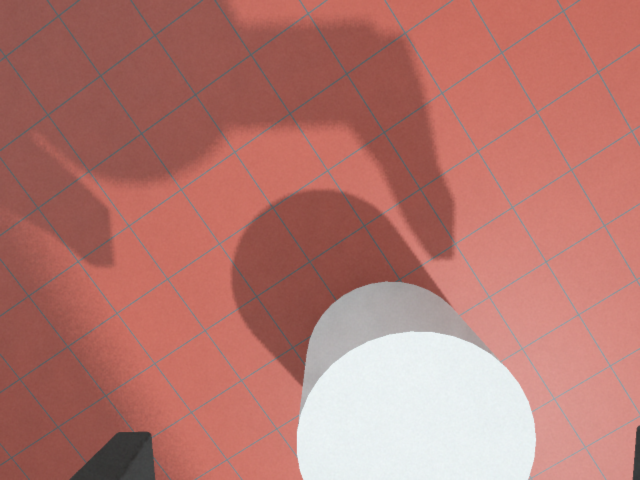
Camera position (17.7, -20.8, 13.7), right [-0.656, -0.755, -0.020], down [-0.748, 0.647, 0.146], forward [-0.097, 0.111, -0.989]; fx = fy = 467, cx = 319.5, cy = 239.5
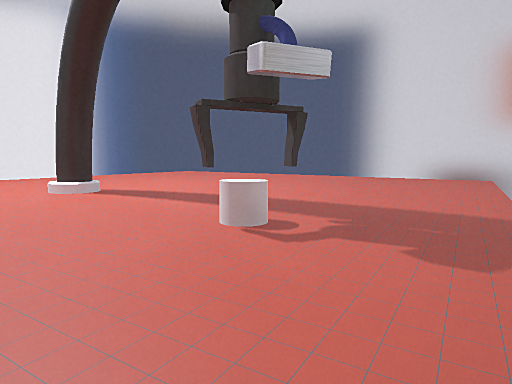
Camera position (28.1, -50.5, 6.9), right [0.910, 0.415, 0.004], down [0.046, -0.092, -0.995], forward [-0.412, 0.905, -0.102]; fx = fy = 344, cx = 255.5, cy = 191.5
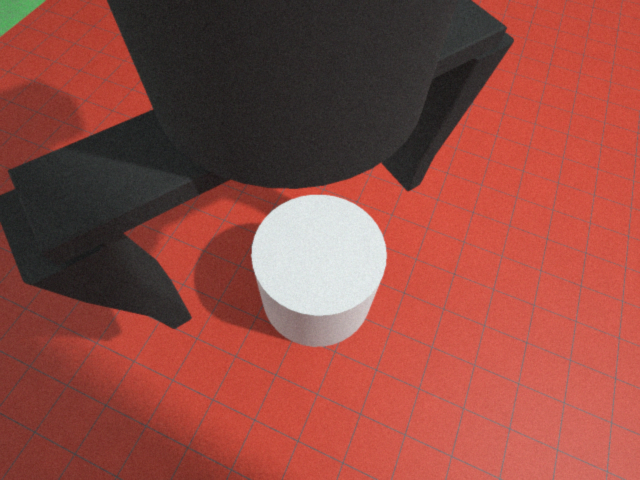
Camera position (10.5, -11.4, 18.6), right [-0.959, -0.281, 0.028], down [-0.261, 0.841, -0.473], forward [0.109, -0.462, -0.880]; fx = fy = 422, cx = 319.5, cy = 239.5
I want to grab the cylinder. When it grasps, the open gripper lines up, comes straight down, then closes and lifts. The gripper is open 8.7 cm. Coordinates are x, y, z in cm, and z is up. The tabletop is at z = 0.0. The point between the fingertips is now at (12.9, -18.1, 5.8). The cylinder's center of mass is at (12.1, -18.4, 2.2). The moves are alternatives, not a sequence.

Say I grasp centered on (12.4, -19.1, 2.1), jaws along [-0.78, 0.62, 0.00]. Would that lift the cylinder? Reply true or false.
true

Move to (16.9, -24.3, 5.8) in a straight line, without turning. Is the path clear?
Yes.

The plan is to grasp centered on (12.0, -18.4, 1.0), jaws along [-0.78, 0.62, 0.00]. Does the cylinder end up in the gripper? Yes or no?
Yes

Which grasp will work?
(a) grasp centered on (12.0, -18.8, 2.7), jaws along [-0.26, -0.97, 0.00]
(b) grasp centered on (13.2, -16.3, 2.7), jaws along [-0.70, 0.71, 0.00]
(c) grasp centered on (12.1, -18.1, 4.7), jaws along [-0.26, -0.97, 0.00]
(a)

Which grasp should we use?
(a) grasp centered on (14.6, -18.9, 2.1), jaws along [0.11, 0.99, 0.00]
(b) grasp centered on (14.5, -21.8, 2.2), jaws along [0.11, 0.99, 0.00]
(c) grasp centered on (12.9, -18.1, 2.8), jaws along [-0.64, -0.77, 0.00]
(c)

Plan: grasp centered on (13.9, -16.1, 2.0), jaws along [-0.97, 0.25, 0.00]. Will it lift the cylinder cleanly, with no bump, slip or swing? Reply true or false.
false

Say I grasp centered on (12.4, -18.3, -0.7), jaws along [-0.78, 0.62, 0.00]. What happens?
A finger hits the table on the way in.

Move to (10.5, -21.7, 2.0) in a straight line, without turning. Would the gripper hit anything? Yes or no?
Yes

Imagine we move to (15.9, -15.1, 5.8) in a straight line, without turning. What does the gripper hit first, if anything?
Nothing

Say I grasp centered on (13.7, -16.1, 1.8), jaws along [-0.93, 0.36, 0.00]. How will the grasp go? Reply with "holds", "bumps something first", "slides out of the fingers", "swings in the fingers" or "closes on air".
slides out of the fingers

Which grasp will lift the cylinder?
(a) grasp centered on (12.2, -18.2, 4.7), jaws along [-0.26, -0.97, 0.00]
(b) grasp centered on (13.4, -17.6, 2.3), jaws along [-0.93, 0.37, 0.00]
(b)

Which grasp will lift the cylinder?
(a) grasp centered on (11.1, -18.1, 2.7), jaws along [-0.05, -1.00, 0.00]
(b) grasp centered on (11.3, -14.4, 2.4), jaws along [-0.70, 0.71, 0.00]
(a)
